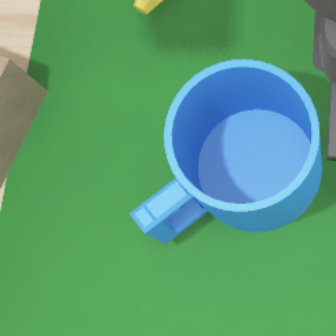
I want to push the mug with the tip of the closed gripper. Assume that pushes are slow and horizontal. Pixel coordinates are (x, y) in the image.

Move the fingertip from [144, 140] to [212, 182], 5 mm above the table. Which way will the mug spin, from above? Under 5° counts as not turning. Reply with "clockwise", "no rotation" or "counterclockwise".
counterclockwise

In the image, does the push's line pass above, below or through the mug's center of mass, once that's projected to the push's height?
Below it

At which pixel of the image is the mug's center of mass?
[241, 162]
